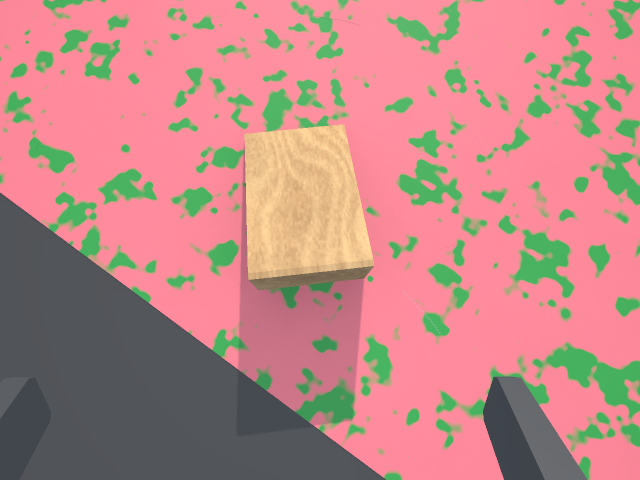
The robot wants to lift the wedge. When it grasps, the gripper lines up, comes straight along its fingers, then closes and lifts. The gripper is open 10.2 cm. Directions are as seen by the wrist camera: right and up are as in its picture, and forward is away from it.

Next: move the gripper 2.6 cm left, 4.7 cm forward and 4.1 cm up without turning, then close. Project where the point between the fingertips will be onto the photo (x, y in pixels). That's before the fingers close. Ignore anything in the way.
(205, 224)

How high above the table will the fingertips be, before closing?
1.3 cm

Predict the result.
A finger hits the wedge on the way in.

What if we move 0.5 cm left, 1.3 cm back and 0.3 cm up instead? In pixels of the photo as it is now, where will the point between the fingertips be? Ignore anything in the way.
(233, 402)

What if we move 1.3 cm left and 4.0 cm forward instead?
(239, 350)

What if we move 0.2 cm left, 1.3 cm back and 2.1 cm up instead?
(250, 310)

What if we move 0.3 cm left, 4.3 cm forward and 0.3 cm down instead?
(274, 359)

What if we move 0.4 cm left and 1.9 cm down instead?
(252, 477)

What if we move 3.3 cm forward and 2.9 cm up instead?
(280, 260)
